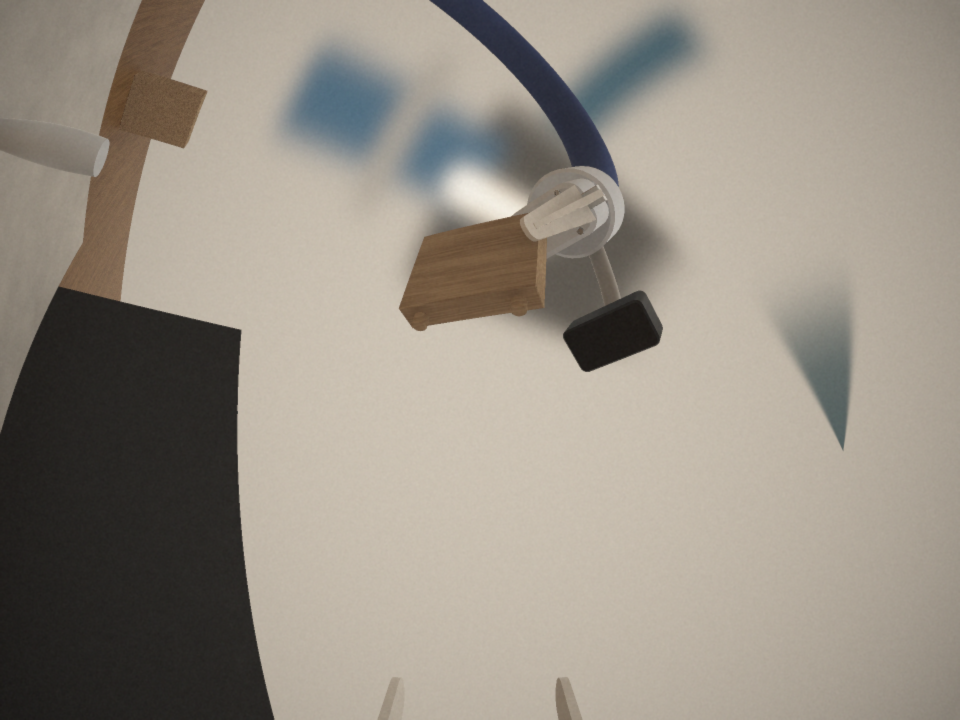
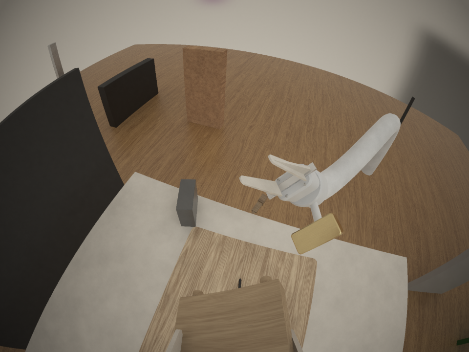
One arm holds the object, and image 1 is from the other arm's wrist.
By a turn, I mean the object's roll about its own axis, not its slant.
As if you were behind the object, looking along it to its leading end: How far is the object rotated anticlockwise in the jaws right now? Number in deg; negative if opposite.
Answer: 24
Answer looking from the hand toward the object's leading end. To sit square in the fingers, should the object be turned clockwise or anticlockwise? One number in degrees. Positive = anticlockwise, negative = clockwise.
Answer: -24
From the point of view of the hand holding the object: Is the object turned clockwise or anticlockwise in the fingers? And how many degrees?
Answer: 24 degrees anticlockwise
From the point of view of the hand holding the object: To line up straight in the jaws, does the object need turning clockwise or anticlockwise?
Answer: Clockwise
